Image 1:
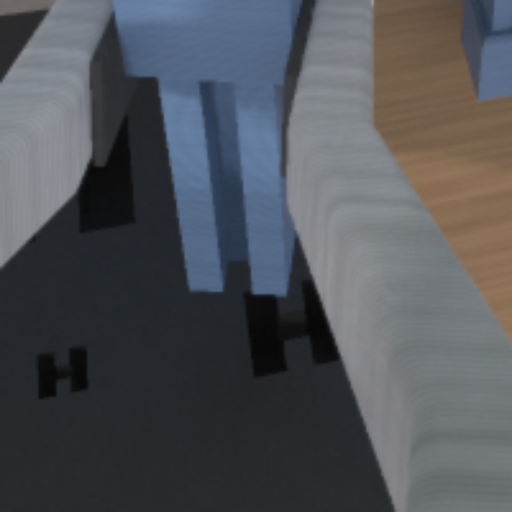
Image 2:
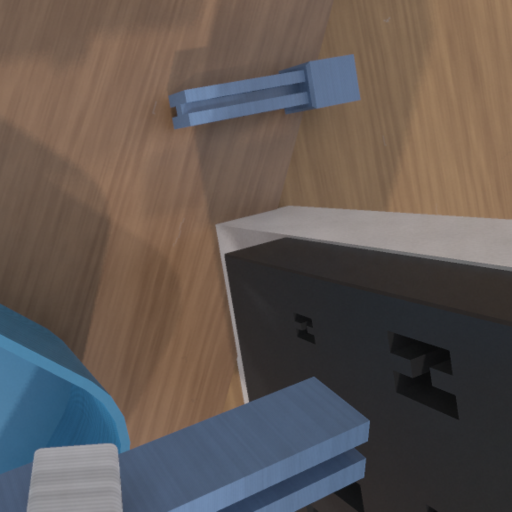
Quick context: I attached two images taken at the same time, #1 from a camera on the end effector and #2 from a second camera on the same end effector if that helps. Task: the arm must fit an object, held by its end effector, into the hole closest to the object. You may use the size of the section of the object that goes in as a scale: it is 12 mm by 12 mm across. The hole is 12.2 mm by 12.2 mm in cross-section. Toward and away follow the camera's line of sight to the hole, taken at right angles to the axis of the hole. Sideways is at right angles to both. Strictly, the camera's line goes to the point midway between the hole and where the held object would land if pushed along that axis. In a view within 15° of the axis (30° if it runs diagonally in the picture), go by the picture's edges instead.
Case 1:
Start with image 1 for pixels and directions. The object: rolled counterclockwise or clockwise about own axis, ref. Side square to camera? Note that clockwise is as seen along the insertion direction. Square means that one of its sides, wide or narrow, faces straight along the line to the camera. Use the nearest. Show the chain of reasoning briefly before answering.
Across its leading end, its midline runs from x=198, y=245 to x=293, y=250
Square to the camera, that would run from x=197, y=255 to x=293, y=240
So it's rolled about 14° clockwise
Final answer: Clockwise

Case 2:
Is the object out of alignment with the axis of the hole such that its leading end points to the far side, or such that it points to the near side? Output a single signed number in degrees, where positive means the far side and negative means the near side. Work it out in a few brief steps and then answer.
If it were straight, the object would be seen about 30° from end-on
It's seen about 29° from end-on
Its rear end leans 30 - 29 = 1° to the near side, so its leading end points to the far side
Final answer: 1

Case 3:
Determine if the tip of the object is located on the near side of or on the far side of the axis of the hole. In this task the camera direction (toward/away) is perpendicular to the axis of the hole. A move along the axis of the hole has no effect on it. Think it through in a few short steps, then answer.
Image 1: leading end at x=245, y=248, hole at x=294, y=324
Image 2: leading end at x=338, y=425, hole at x=420, y=372
Let g be the gap along the axis, d the offset away from image 1's camera, and s the offset to the right in image 1
s ≈ -5.6 mm
In image 1 it looks 9.7 mm out along the axis: 0.46 g + 0.89 d + 0.03 s = 9.7
In image 2 it looks 16.1 mm out along the axis: 0.75 g + 0.51 d - 0.42 s = 16.1
Solving: g = 16.6 mm, d = 2.5 mm
Final answer: Far side

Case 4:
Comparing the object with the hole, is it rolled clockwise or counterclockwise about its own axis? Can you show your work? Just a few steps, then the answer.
Across its leading end, its midline runs from x=198, y=245 to x=293, y=250
Matched to the hole, that would run from x=197, y=257 to x=293, y=238
So it's rolled about 16° clockwise
Final answer: Clockwise

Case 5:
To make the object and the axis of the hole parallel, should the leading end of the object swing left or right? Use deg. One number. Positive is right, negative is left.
0

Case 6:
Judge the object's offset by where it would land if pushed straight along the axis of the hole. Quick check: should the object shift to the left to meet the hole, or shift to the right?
It should shift to the right.

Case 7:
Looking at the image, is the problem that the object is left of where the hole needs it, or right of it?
It's left of it.
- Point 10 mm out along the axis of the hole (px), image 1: x=293, y=287
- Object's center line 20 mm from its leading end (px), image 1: x=237, y=163
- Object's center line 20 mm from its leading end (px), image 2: x=242, y=467
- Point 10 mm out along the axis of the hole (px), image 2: x=377, y=390
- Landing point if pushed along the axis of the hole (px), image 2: x=410, y=395
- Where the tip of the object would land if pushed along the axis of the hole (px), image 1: x=250, y=312

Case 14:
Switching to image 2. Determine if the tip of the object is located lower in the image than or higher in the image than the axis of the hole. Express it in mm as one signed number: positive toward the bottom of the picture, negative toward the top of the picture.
2.7

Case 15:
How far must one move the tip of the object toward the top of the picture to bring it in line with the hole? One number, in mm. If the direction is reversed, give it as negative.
2.7

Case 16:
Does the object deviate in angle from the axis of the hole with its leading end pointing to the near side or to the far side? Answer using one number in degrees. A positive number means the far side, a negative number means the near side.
1
